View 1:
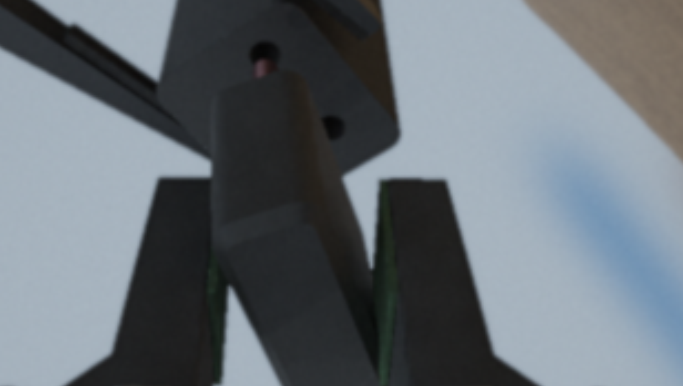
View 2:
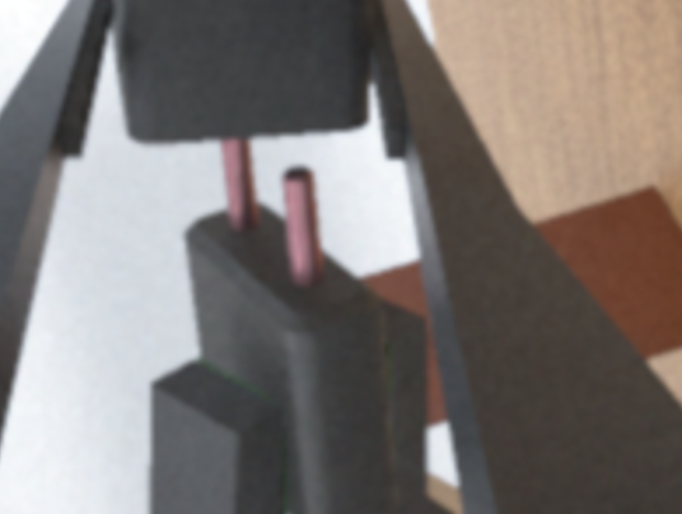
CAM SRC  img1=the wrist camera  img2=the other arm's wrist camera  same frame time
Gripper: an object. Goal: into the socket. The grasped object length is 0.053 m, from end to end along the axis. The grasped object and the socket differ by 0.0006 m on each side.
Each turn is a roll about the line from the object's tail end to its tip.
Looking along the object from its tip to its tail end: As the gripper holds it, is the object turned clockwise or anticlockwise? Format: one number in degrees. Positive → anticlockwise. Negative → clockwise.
-19
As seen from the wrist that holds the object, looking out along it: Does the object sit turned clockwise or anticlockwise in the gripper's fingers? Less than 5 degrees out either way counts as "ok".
Anticlockwise
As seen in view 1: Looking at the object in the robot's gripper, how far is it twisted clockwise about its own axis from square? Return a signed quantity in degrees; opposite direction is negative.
-19
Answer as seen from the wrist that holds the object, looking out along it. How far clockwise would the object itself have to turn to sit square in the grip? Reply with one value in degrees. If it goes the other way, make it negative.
19
